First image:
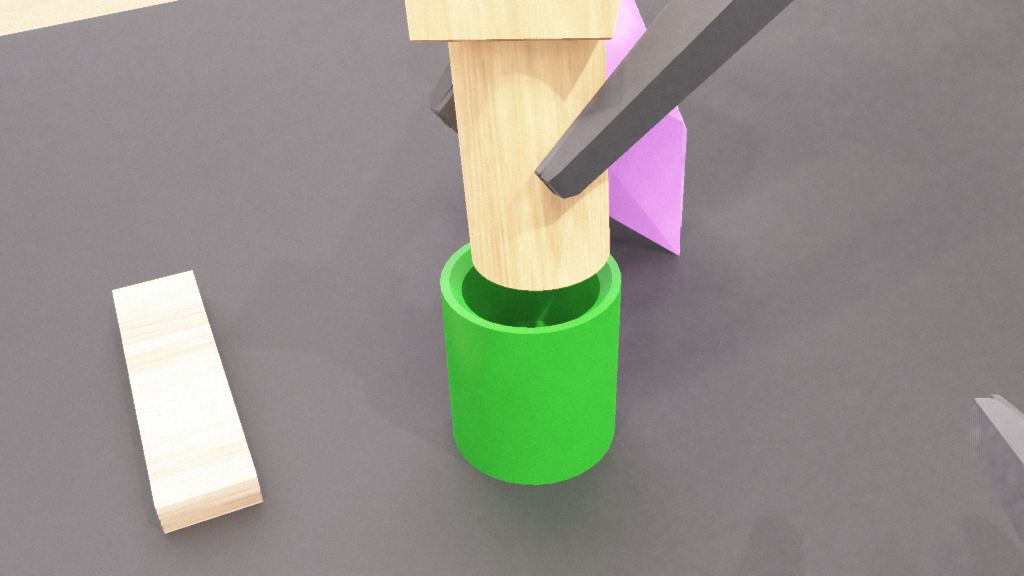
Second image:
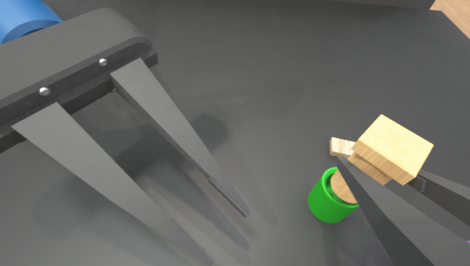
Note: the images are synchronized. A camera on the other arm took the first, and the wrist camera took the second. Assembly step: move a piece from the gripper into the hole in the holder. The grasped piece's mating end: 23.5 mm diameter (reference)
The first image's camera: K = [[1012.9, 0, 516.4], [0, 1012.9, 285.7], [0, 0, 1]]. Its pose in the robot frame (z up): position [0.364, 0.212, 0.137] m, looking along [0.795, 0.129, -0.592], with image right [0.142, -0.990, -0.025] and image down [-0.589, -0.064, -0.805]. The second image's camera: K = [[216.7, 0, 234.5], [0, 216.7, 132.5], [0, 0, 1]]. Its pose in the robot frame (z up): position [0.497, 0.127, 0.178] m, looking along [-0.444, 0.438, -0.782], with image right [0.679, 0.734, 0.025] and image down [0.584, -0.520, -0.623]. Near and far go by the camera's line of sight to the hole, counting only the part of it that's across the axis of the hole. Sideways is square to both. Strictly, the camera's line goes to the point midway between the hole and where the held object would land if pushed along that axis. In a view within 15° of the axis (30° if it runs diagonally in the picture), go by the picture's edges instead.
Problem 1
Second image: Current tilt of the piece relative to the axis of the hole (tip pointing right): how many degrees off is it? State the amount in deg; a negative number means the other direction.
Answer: -1.3
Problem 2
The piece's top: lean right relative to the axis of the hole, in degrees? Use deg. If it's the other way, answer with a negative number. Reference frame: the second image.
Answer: +1.3
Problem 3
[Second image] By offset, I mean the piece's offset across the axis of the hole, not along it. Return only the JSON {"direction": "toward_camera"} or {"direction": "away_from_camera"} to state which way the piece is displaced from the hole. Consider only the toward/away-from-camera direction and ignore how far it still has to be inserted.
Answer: {"direction": "toward_camera"}
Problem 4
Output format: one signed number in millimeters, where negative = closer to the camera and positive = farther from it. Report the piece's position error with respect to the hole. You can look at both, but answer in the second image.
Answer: -1.4
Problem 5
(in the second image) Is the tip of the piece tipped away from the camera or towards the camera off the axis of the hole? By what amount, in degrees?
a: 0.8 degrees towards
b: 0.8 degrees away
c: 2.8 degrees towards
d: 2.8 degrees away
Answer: c
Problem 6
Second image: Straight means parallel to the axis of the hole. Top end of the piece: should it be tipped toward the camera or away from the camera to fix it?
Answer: toward
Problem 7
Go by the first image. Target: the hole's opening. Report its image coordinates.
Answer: (530,276)
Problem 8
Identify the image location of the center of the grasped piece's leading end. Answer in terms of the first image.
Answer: (540,251)
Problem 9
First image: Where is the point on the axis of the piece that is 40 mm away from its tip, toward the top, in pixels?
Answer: (525,23)
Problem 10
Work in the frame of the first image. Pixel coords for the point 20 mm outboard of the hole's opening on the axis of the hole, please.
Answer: (528,175)
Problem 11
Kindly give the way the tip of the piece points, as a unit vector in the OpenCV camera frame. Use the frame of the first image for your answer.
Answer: [0.07, 0.82, 0.56]
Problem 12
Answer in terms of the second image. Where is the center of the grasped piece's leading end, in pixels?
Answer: (347,186)
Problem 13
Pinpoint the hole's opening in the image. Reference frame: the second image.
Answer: (344,186)
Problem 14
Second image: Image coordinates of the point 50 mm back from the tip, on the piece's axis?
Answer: (394,143)
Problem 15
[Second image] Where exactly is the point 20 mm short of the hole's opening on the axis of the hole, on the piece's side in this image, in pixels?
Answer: (357,172)
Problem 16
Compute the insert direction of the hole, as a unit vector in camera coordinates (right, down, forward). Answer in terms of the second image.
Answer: [-0.02, 0.62, 0.78]
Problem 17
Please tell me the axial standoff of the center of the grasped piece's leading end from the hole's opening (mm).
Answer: 4.2 mm
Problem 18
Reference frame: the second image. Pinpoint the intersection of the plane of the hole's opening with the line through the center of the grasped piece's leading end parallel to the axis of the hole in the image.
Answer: (345,189)
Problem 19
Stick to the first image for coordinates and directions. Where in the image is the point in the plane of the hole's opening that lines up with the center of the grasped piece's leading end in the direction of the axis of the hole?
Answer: (540,271)
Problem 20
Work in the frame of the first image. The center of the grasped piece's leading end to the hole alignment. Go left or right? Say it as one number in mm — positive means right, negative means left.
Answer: -1.8
